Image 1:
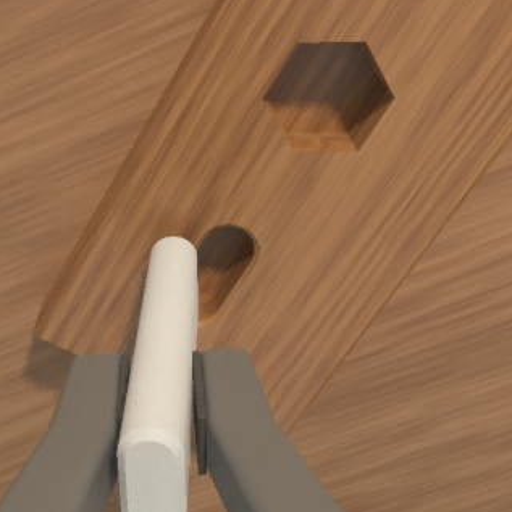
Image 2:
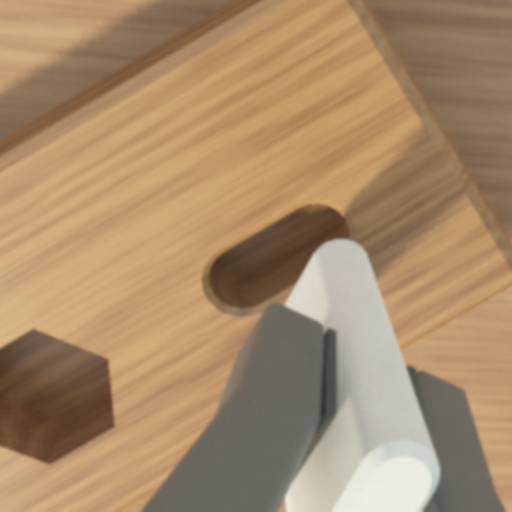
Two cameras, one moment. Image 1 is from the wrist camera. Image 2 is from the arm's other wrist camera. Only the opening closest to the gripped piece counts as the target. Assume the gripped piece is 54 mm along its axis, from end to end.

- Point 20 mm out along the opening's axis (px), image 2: (279, 323)

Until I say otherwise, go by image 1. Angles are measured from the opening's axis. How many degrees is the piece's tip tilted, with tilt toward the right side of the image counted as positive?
2.6°

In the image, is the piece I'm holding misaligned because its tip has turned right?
Yes
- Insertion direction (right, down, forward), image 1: [-0.02, -0.35, 0.93]
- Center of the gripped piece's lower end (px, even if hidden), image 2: (318, 298)
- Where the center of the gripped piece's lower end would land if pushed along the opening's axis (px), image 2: (317, 285)

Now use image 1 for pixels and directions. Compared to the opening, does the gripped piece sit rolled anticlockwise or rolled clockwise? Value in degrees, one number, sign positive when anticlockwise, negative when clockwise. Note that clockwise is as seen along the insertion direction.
30.1

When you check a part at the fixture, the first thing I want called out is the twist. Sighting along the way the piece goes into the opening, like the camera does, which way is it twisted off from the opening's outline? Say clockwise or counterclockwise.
counterclockwise

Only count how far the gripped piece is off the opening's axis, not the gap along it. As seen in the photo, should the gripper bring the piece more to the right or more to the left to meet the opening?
It should bring it more to the right.
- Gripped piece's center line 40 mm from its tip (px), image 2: (351, 453)
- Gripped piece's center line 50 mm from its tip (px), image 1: (154, 472)
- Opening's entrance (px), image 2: (279, 259)
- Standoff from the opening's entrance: 4.3 mm
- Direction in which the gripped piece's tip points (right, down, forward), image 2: [-0.19, -0.27, 0.95]
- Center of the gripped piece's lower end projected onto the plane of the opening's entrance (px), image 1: (175, 271)

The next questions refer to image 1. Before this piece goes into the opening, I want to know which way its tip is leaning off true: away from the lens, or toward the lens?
Toward the lens

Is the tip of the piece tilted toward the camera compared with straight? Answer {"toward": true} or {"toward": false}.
{"toward": true}
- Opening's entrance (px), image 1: (211, 277)

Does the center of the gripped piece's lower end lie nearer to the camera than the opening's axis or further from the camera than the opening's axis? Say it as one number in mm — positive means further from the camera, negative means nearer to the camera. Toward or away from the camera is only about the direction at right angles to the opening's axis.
-1.5

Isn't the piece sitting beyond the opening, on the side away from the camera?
No
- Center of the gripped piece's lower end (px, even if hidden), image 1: (174, 282)

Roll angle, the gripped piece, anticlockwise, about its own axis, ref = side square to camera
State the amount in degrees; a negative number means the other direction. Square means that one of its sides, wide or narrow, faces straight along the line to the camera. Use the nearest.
6.4
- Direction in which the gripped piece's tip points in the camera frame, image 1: [0.02, -0.40, 0.92]
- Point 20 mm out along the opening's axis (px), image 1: (214, 331)

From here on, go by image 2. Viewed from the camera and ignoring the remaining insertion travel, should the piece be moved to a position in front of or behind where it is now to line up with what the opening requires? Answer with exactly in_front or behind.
in_front

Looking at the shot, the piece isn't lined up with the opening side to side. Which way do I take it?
Left

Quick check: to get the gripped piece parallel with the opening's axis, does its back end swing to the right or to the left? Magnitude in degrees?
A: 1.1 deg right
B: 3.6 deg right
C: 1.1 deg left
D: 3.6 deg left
D
